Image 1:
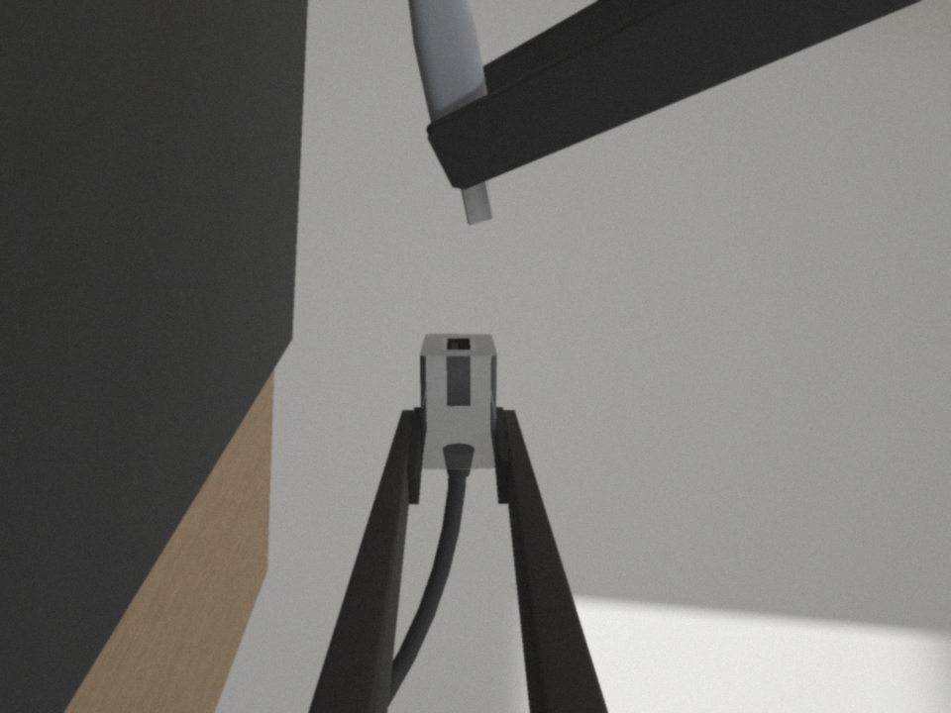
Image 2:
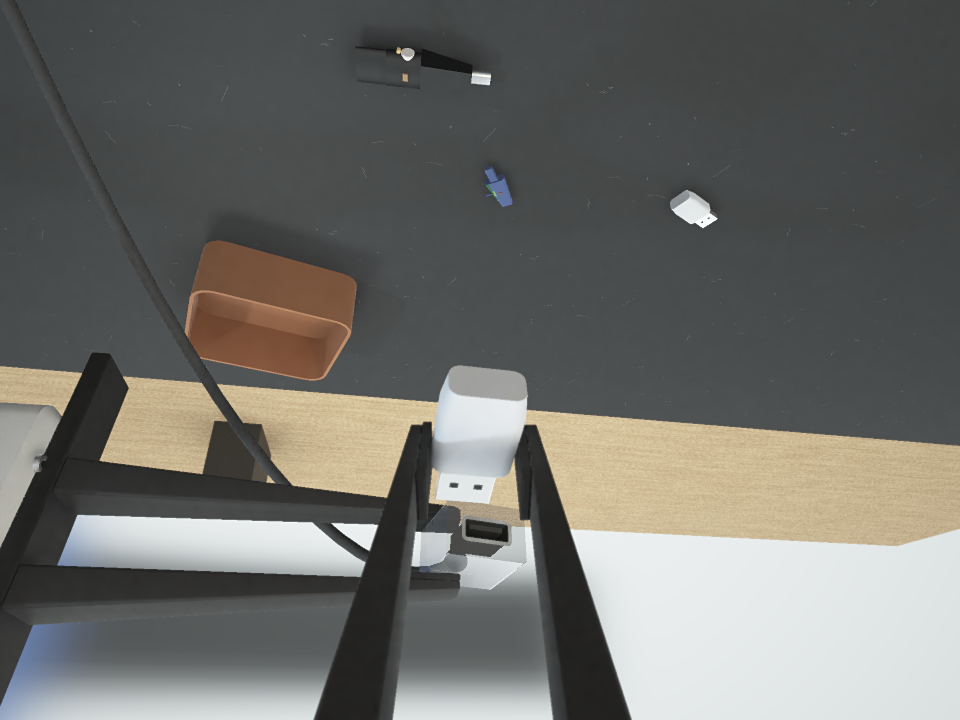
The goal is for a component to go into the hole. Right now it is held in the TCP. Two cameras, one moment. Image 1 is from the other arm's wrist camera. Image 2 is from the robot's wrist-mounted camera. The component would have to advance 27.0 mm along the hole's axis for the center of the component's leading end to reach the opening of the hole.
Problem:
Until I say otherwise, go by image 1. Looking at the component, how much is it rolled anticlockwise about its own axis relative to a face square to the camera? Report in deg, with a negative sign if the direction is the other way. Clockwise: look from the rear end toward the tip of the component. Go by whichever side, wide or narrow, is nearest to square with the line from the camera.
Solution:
-2

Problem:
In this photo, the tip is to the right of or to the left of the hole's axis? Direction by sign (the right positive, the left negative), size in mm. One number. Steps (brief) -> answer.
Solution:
Tip at [480, 215], hole at [458, 344]
Gap along the axis ≈ 27.0 mm
Pushed straight in, it lands at [479, 362]
Its miss has a component of 21.1 px to the right
Scale that way ≈ 4.97 px/mm
Offset = 21.1 / 4.97 = 4.2 mm
=> 4.2

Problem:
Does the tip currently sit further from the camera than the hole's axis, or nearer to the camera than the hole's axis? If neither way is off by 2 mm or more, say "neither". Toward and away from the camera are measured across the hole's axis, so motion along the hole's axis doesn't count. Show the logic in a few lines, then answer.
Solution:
Image 1: tip at [480, 215], hole at [458, 344]
Image 2: tip at [462, 493], hole at [487, 530]
Let g be the gap along the axis, d the offset away from image 1's camera, and s the offset to the right in image 1
s ≈ 4.2 mm
In image 1 it looks 22.8 mm out along the axis: 0.98 g + 0.2 d = 22.8
In image 2 it looks -9.7 mm across the axis (down is positive): 0.73 d + 0.68 s = -9.7
Solving: g = 26.8 mm, d = -17.2 mm
=> Nearer

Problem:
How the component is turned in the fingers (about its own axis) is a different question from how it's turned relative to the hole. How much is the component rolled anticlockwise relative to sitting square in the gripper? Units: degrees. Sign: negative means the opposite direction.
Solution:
1

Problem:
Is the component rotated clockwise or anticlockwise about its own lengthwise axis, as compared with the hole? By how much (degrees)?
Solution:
Clockwise, 3°

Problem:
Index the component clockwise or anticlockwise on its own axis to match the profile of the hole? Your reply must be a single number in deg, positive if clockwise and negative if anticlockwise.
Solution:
-3

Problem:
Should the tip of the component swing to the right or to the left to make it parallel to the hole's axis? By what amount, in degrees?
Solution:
Left, 12°

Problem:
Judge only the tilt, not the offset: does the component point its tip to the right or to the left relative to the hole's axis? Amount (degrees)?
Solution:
Right, 12°

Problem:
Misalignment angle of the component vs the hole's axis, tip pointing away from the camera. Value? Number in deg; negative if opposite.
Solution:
12
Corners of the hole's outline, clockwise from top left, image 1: [447, 338], [469, 338], [470, 350], [446, 350]
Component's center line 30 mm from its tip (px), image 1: [444, 27]
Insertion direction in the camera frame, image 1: [-0.01, 0.97, 0.22]
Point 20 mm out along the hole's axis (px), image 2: [518, 501]
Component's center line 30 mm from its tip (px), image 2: [484, 399]
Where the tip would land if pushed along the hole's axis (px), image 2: [425, 536]

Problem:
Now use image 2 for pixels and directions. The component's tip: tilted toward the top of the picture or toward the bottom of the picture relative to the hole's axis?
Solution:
Down
